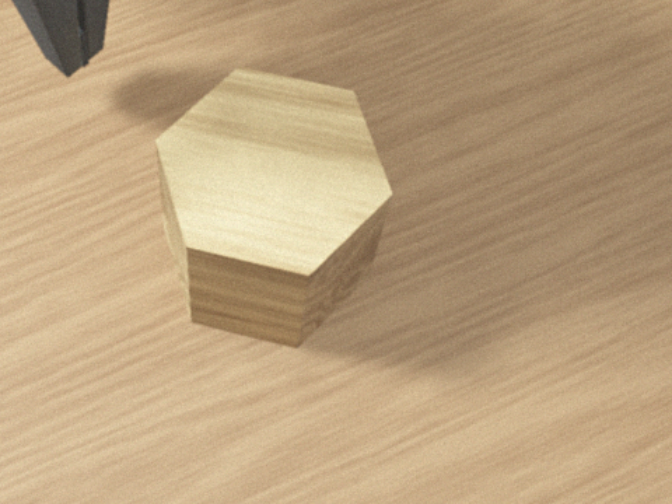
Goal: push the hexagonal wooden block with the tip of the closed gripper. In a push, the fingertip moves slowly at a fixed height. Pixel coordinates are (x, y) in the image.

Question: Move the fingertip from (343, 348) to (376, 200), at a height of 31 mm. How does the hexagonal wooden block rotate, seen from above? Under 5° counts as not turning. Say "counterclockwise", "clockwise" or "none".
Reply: counterclockwise
